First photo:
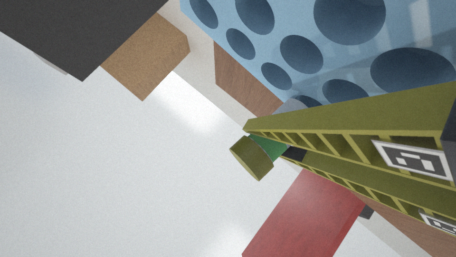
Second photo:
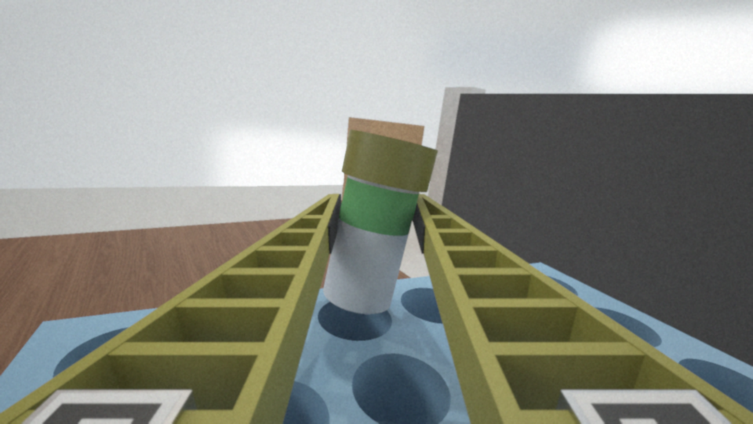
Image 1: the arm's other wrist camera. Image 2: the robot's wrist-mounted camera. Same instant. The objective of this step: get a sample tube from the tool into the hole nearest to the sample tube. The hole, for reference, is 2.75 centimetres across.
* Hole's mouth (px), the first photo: (310, 108)
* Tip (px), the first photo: (300, 110)
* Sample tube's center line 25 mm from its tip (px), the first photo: (278, 132)
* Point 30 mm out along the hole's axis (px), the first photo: (287, 138)
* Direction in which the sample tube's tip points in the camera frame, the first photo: [0.74, -0.66, 0.15]
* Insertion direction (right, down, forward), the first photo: [0.63, -0.75, 0.17]
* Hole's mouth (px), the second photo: (355, 316)
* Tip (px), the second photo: (356, 298)
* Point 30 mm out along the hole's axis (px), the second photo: (363, 240)
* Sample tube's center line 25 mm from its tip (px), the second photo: (371, 236)
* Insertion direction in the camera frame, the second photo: [-0.11, 0.96, 0.26]
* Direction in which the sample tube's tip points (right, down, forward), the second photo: [-0.23, 0.96, 0.18]
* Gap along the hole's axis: 4 mm
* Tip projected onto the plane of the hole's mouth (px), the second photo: (355, 306)
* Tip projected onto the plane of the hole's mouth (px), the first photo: (303, 107)

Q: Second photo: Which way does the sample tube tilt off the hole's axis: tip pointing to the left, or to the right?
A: Left

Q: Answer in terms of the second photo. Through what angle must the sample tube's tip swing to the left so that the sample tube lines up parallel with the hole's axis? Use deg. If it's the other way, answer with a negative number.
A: -7

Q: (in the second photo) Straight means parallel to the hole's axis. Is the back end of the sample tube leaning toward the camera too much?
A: No

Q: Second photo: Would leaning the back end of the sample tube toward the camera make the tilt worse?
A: No

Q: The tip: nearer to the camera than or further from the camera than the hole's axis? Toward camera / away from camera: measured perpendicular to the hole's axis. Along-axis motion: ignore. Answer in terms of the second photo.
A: Further

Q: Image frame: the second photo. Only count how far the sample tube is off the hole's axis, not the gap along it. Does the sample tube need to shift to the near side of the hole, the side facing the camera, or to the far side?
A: near
